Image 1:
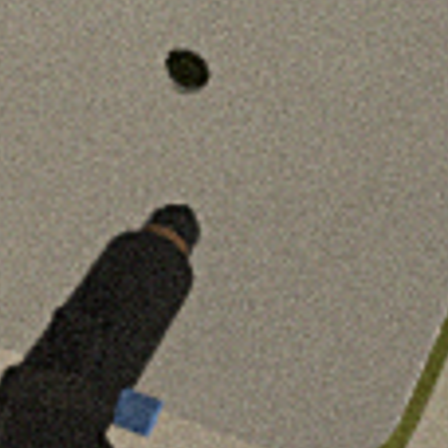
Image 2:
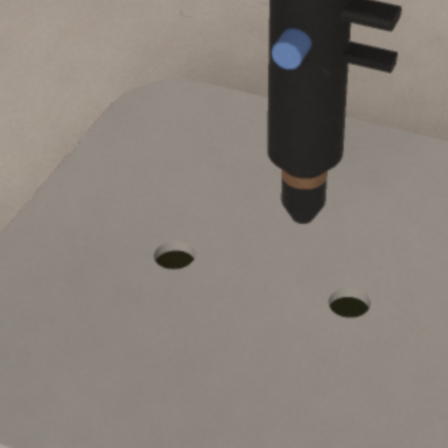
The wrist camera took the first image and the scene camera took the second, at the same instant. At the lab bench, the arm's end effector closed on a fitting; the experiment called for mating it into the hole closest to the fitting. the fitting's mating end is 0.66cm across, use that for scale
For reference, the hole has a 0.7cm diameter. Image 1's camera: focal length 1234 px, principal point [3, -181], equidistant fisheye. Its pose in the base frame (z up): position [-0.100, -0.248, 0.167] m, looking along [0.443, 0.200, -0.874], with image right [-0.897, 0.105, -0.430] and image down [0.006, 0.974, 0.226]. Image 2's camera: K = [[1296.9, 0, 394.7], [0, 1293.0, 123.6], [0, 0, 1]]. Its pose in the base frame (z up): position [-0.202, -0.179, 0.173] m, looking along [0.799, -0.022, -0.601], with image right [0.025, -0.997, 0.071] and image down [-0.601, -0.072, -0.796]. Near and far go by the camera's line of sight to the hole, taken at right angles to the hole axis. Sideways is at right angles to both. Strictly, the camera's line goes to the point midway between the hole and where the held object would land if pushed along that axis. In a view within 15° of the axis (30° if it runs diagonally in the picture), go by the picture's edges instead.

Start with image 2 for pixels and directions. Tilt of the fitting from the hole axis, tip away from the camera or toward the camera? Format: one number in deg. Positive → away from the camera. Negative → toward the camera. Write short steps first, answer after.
If it were straight, the fitting would be seen about 49° from end-on
It's seen about 49° from end-on
Its back end leans 49 - 49 = 0°
Answer: 0
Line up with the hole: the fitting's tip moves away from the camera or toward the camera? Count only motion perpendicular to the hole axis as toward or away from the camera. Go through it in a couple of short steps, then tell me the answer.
Image 2: tip at [302, 216], hole at [349, 302]
Image 1: tip at [182, 215], hole at [185, 71]
Let g be the gap along the axis, d the offset away from image 2's camera, and s the offset to the right in image 2
s ≈ -8.0 mm
In image 2 it looks 12.3 mm out along the axis: 0.71 g + 0.71 d + 0.02 s = 12.3
In image 1 it looks 10.4 mm across the axis (right is positive): -0.79 d - 0.62 s = 10.4
Solving: g = 24.4 mm, d = -6.9 mm
Answer: Away
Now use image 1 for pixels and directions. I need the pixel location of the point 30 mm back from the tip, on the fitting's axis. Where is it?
[88, 359]
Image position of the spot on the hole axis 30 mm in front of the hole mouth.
[106, 175]
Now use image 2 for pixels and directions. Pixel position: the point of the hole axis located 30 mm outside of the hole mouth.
[359, 161]
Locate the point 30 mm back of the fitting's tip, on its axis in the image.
[309, 50]
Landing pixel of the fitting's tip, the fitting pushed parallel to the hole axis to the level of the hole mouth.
[298, 330]
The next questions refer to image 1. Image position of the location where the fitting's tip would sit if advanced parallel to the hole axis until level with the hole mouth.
[237, 126]
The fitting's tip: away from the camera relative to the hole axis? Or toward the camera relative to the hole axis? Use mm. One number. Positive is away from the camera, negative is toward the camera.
2.7
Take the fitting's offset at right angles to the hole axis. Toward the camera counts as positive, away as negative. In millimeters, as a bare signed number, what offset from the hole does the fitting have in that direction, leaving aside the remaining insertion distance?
-2.7
